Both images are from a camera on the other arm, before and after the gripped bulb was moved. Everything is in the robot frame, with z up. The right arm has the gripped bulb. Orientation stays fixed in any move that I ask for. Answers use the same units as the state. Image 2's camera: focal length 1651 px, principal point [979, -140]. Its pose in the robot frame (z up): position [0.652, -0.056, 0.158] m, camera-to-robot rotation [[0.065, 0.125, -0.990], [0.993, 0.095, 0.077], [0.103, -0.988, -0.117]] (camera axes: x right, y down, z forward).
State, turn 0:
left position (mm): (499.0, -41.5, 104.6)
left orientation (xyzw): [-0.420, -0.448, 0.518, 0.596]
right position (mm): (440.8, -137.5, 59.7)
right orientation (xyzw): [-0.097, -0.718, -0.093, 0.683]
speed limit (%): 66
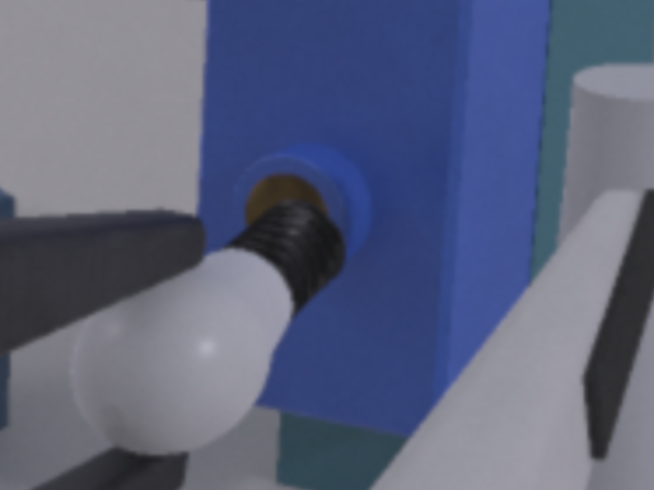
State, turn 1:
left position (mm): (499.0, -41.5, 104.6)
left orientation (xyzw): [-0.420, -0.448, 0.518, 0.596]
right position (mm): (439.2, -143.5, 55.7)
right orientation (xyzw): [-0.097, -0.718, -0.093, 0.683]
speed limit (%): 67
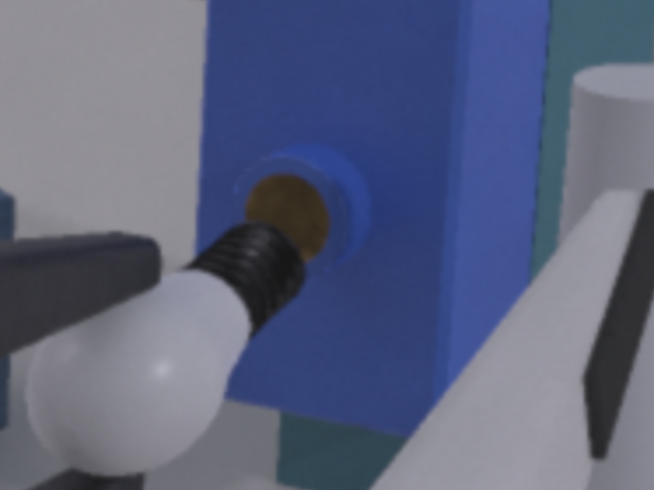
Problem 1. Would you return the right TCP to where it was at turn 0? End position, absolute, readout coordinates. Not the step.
(440.8, -137.5, 59.7)
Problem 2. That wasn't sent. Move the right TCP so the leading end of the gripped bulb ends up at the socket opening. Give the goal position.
(427.2, -144.6, 57.5)
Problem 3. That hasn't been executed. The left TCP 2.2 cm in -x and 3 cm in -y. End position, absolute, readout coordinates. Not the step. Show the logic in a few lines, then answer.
Now at (499.0, -41.5, 104.6)
Move by (-22.0, -30.0, 0.0)
x: 499.0 - 22.0 = 477.0
y: -41.5 - 30.0 = -71.5
z: 104.6 + 0.0 = 104.6
Final answer: (477.0, -71.5, 104.6)
